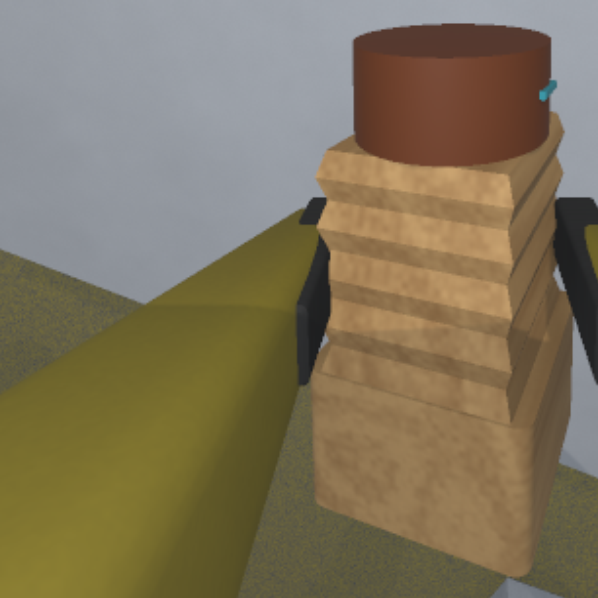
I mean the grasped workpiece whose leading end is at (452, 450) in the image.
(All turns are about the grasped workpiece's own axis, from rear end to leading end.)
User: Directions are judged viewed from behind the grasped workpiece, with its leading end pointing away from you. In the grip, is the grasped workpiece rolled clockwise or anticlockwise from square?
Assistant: clockwise
